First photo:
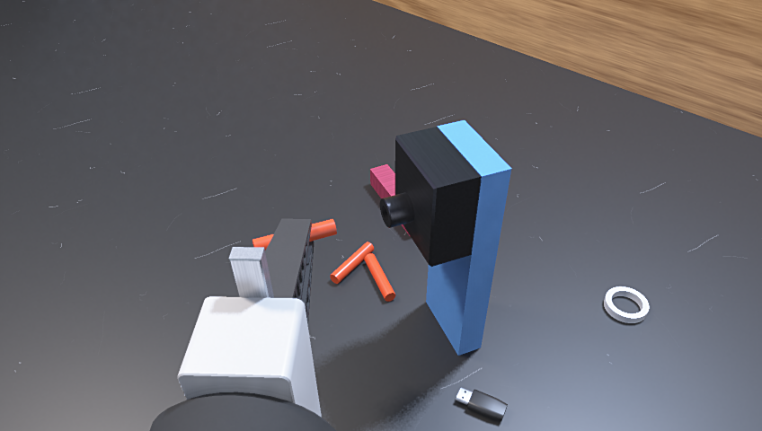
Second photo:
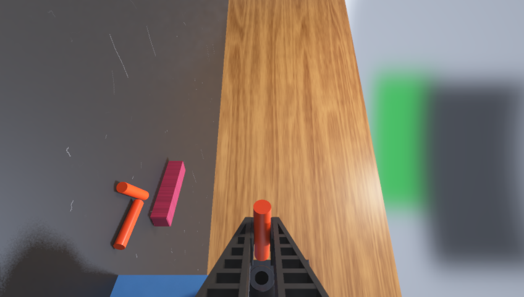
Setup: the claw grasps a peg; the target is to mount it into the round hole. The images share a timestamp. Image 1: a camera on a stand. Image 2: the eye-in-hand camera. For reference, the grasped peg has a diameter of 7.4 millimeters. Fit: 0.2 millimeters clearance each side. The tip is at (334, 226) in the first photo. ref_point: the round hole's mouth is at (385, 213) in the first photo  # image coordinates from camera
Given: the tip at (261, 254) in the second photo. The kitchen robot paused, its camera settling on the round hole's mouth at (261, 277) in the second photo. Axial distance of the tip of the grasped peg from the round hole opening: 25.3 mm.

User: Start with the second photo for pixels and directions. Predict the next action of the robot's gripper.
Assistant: It's lined up and straight, so guide it straight in.
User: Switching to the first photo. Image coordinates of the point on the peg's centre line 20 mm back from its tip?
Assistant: (292, 237)
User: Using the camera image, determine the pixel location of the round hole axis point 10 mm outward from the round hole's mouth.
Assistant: (365, 218)
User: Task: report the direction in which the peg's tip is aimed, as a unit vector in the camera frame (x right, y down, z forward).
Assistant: [0.93, -0.24, 0.28]
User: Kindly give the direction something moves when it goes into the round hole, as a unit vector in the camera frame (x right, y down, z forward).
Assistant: [0.93, -0.25, 0.27]
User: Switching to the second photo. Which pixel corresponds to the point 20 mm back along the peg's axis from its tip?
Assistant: (262, 230)
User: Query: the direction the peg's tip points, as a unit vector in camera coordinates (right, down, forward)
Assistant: [-0.01, 0.76, 0.65]
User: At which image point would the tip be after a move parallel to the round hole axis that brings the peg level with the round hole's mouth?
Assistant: (261, 277)
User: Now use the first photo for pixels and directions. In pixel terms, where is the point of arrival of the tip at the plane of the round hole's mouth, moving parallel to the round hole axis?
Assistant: (385, 213)
